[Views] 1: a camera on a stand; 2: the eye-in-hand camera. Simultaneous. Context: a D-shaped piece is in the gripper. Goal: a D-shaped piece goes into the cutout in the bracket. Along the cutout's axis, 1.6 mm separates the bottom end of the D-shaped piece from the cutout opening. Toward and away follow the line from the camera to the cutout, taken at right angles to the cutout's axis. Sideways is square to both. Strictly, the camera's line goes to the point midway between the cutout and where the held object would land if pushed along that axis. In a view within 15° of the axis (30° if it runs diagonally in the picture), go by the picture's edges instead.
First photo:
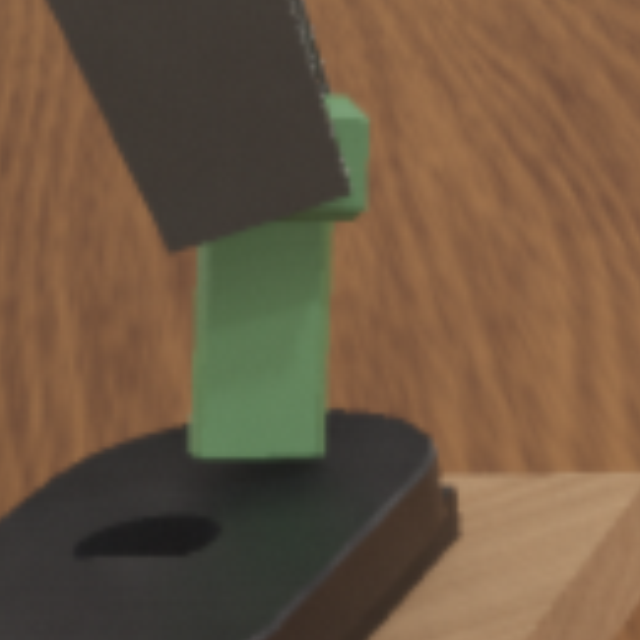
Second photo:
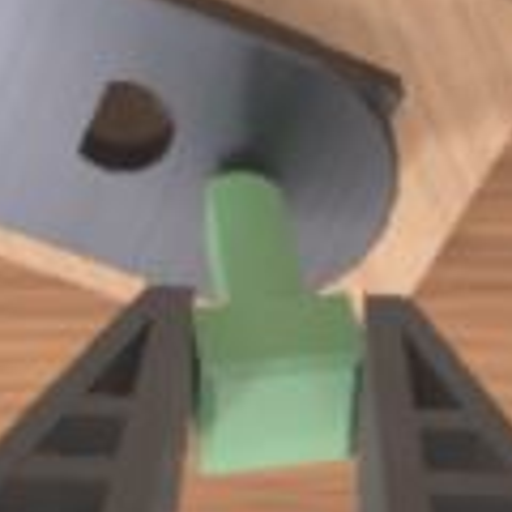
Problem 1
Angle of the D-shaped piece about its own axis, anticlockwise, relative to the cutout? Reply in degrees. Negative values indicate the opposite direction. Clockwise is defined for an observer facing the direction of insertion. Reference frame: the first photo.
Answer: 24
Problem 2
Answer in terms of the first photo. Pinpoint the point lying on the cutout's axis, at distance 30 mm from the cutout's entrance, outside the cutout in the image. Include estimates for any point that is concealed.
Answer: [89, 129]
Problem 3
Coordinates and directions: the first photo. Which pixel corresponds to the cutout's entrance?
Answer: [147, 540]
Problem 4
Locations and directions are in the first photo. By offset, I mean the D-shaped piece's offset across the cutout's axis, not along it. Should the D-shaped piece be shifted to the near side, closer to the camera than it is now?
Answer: Yes
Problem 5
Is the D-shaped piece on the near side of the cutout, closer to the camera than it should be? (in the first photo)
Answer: No
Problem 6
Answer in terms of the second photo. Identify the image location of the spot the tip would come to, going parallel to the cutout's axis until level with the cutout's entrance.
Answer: [234, 200]
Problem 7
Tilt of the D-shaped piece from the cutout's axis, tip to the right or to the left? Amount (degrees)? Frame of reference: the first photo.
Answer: 9° left
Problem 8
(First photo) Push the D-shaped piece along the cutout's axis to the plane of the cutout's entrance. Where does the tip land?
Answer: [259, 474]
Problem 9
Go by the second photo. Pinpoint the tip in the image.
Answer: [234, 209]
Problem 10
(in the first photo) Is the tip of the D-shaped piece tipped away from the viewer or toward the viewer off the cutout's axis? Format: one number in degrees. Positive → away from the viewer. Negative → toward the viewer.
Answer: -9
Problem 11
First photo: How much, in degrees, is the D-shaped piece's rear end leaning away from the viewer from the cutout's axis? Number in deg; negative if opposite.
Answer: 9
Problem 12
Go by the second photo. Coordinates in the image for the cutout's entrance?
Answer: [121, 127]
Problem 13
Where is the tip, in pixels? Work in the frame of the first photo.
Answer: [257, 453]
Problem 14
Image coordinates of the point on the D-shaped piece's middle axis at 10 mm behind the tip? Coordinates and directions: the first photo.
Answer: [262, 319]
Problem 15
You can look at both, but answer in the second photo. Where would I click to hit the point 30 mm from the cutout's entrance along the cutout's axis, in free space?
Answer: [91, 321]
